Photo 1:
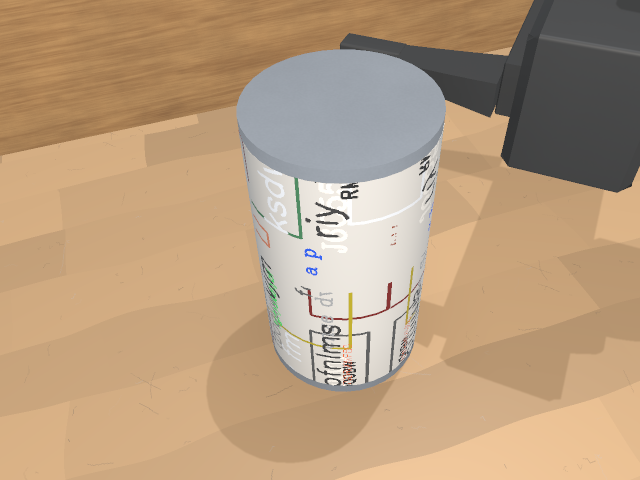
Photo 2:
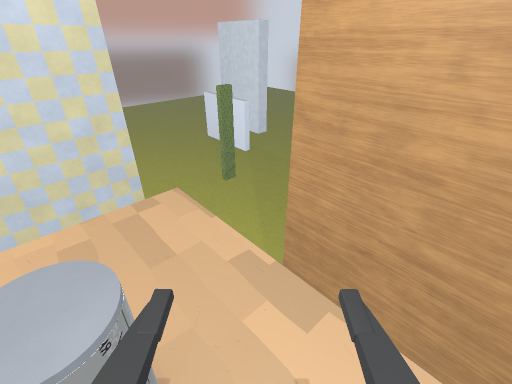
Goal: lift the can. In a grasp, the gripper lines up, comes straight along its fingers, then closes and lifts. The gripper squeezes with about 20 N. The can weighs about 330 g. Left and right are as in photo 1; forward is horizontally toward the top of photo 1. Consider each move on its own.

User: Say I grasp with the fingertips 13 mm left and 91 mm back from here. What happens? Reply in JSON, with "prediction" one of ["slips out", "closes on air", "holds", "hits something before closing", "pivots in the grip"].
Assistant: {"prediction": "holds"}

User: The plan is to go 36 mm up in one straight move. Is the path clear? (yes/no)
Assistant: yes
